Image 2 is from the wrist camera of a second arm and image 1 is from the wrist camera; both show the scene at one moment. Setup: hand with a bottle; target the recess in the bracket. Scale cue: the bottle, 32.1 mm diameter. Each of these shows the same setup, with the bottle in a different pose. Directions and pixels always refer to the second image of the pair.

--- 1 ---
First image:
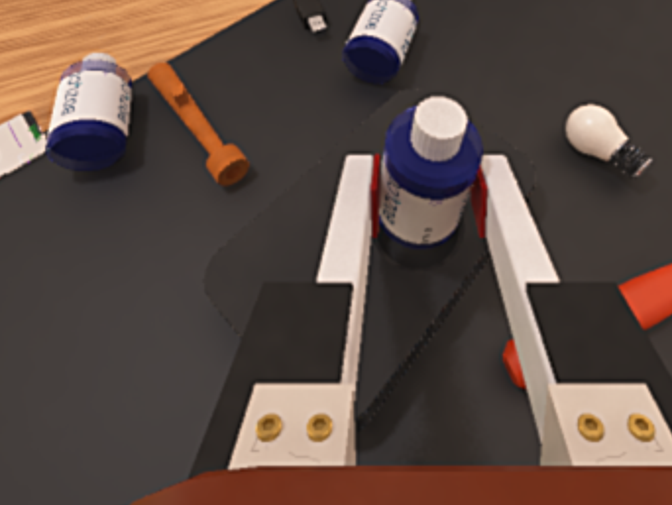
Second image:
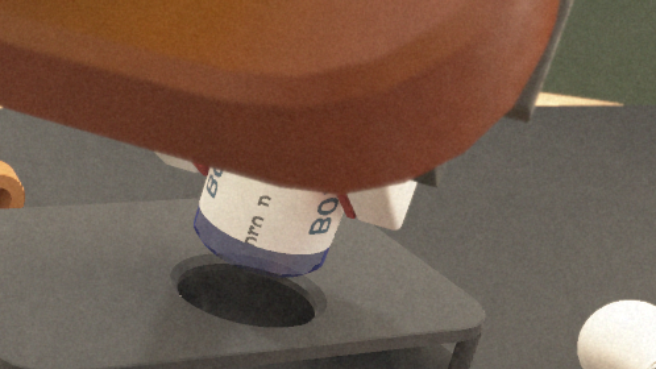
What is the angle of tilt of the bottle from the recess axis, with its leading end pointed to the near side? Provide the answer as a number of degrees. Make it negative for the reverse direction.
-1

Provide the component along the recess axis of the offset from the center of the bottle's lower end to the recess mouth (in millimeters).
11.1

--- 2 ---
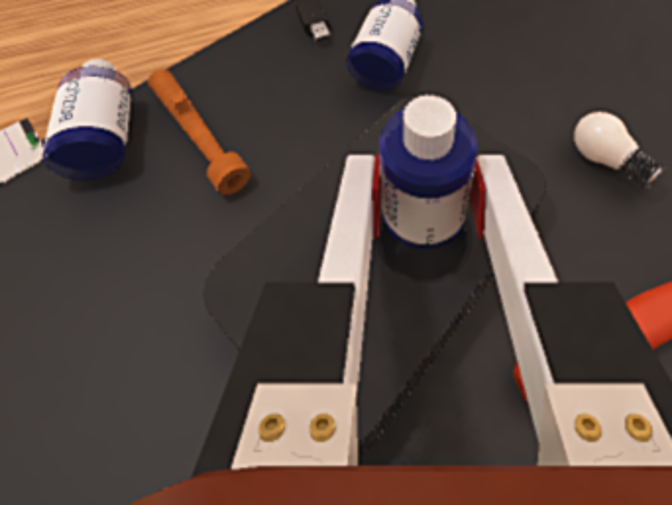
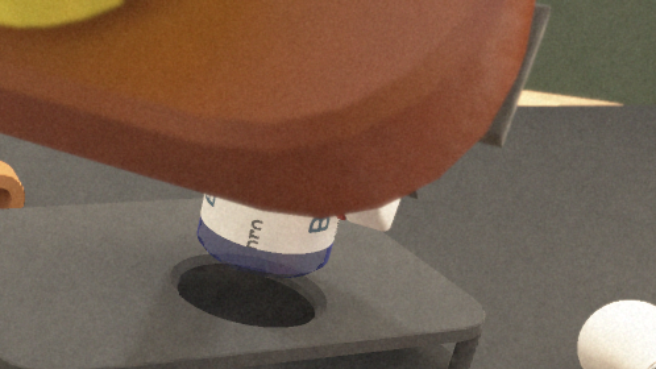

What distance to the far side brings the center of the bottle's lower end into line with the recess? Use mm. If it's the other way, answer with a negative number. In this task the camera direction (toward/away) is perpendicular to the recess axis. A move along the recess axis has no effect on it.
-4.9

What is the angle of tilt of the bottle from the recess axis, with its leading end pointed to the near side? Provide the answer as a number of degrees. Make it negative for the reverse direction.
0

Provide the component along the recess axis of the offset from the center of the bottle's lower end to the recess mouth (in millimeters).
8.1

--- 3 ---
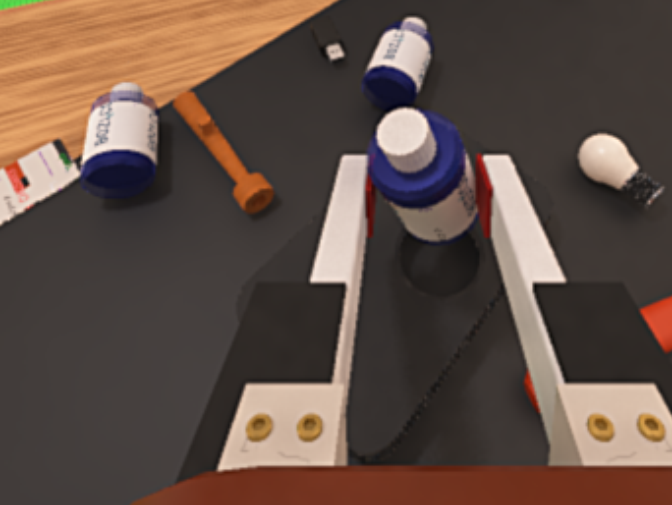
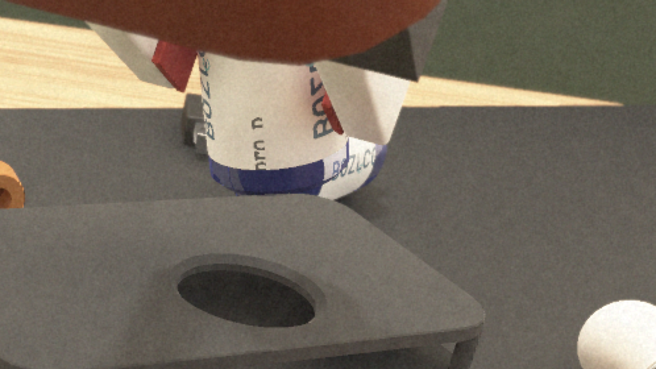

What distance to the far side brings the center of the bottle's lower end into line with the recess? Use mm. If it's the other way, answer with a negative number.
-6.5

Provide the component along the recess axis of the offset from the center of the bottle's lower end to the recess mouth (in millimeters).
28.1

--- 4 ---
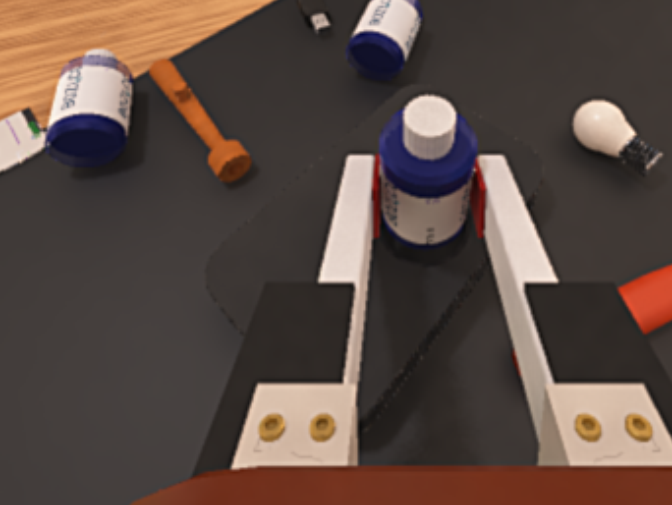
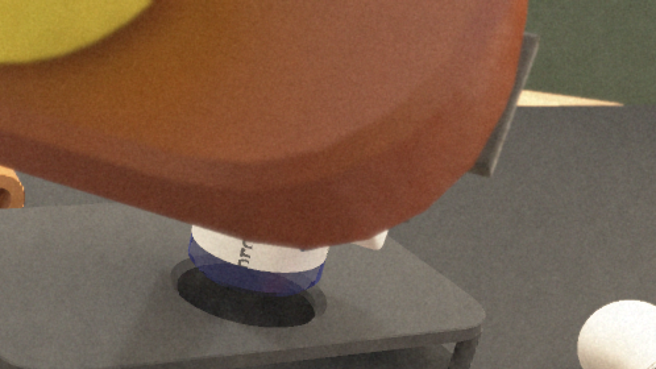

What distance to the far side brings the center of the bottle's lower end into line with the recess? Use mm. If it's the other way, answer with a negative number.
0.0

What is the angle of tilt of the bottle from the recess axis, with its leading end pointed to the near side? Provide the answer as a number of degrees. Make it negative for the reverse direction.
0

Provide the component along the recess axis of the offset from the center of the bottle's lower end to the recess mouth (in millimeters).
5.3

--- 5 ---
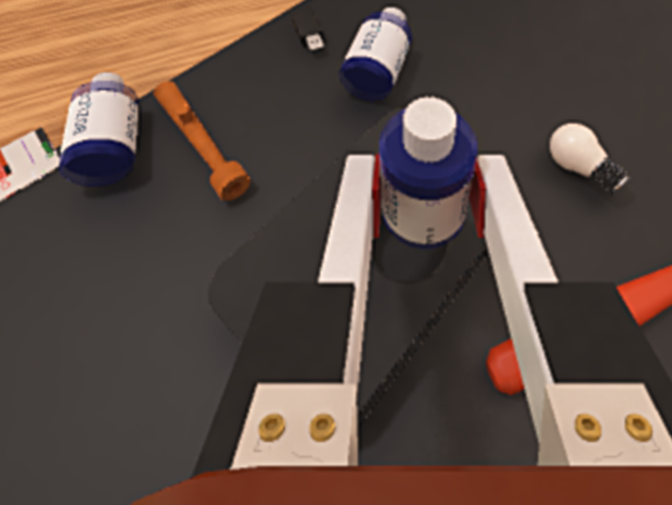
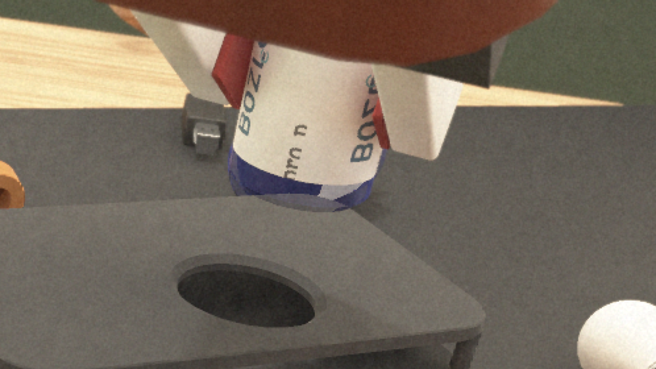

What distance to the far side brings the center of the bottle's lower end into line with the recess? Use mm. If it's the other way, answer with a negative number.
+3.0

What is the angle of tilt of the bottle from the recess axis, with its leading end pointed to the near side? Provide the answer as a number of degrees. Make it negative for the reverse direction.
0

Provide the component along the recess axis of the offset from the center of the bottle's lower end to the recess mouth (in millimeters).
28.8
